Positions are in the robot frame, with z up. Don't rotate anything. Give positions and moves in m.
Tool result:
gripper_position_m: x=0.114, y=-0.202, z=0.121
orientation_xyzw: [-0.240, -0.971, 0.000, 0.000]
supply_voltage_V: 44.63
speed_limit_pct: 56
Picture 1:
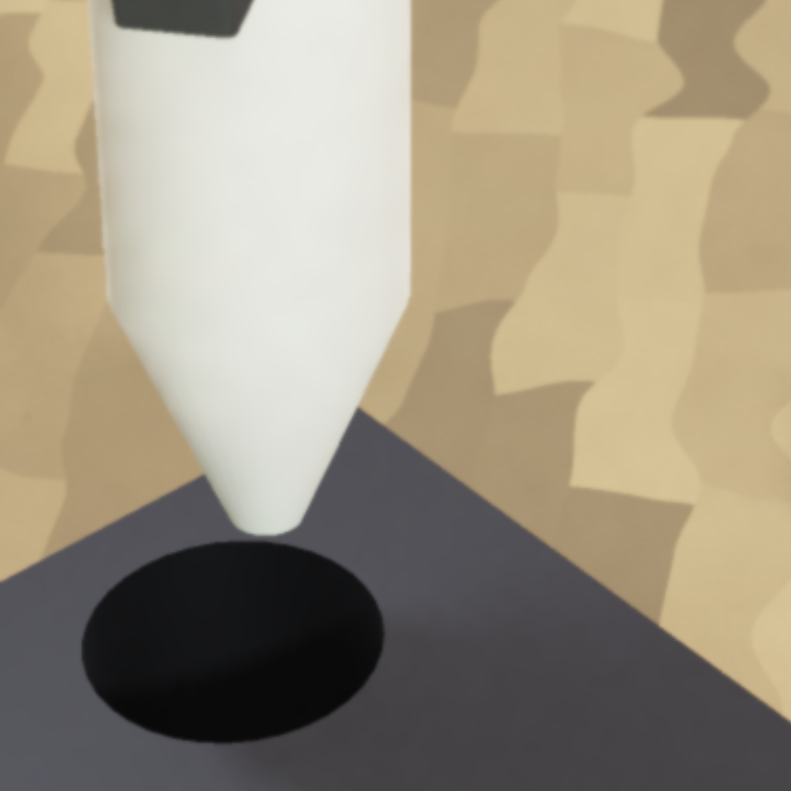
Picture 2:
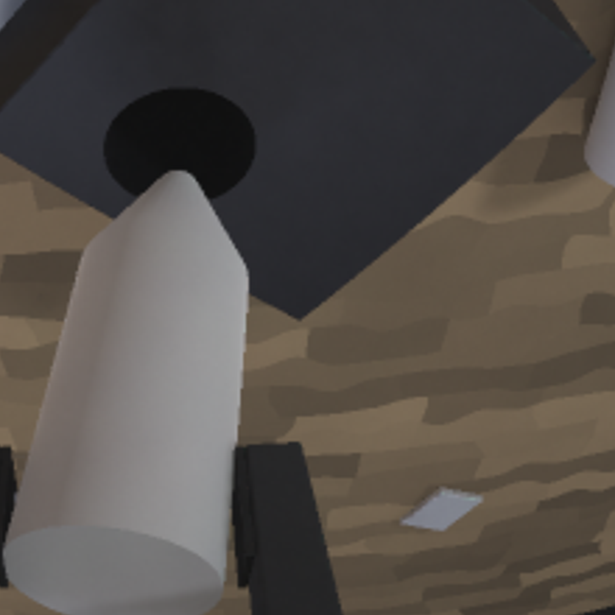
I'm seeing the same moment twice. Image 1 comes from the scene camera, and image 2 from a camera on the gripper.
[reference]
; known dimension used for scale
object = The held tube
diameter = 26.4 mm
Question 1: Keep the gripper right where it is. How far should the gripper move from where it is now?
x=0.000, y=0.000, z=0.000
